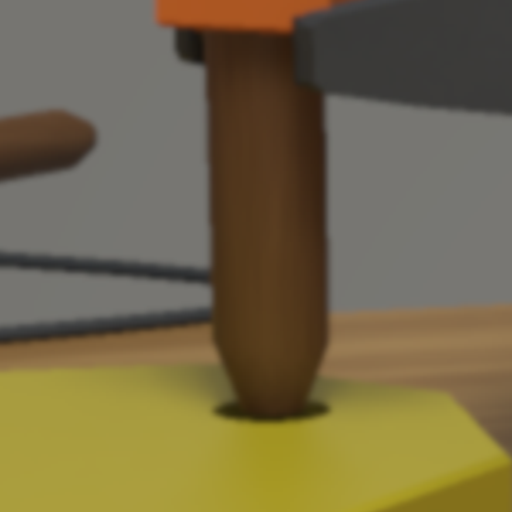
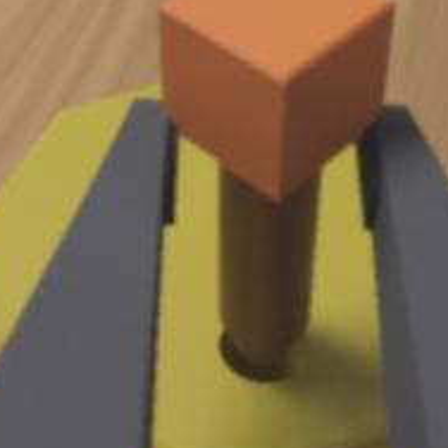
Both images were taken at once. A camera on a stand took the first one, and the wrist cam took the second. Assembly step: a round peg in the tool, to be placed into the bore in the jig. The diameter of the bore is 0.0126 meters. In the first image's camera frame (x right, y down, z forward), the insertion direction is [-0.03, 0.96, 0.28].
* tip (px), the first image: (272, 408)
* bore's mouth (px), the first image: (272, 410)
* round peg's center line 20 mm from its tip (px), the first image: (268, 225)
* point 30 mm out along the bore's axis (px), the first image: (262, 132)
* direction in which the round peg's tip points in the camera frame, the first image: [-0.05, 0.95, 0.30]
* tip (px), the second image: (263, 344)
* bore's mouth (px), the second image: (263, 345)
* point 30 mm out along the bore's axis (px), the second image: (276, 196)
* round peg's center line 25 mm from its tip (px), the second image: (268, 222)
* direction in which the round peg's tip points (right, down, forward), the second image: [-0.01, 0.74, 0.67]
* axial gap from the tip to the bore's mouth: 0.2 mm
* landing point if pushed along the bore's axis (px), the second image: (263, 345)
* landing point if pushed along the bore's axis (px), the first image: (272, 410)
